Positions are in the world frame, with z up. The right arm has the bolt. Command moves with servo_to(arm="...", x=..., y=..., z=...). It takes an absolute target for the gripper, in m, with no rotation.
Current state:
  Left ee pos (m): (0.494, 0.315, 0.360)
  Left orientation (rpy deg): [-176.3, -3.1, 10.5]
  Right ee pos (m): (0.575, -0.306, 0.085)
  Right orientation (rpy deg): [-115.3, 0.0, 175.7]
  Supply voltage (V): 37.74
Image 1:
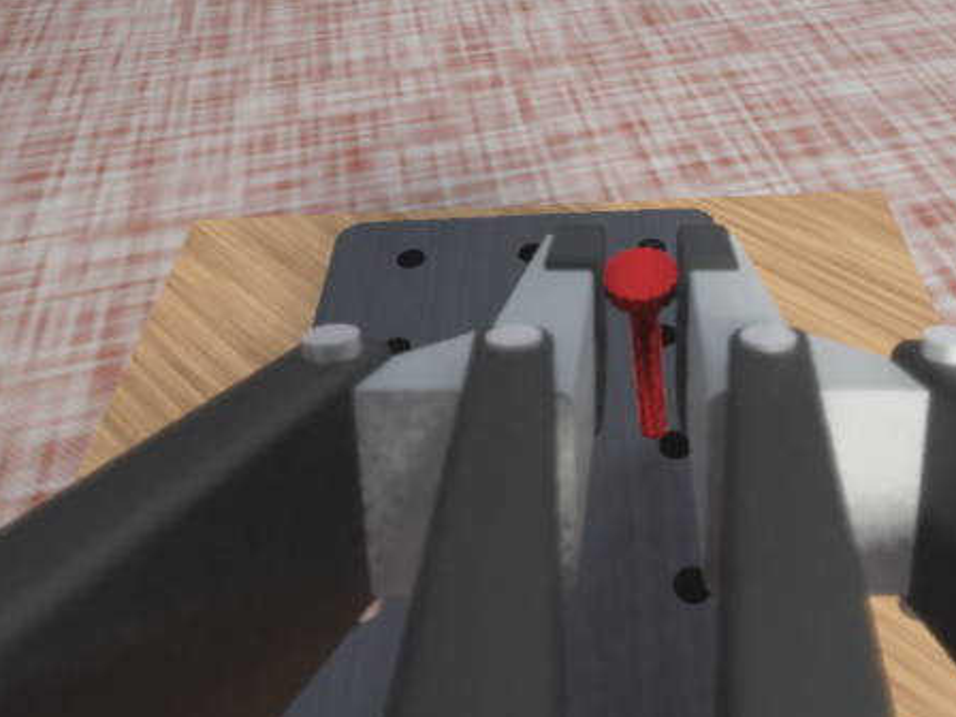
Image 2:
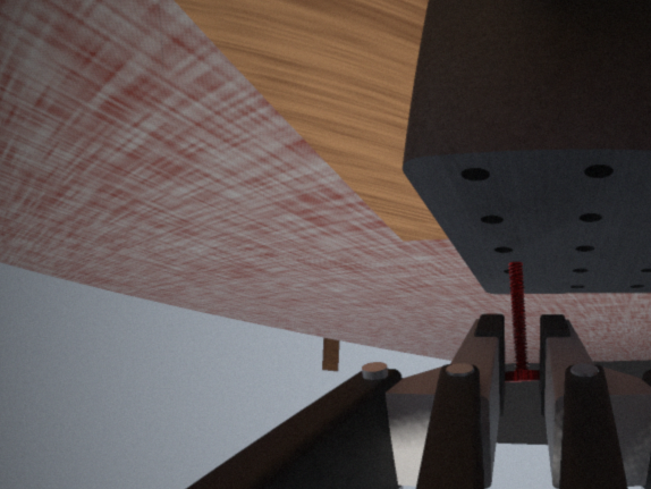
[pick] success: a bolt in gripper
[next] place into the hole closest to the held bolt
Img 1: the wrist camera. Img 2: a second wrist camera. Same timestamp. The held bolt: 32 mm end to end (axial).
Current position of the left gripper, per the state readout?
(0.494, 0.315, 0.360)

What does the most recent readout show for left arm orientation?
[-176.3, -3.1, 10.5]

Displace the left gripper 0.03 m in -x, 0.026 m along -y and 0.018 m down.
servo_to(arm="left", x=0.464, y=0.289, z=0.342)

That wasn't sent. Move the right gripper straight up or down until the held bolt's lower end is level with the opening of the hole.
servo_to(arm="right", x=0.575, y=-0.306, z=0.081)
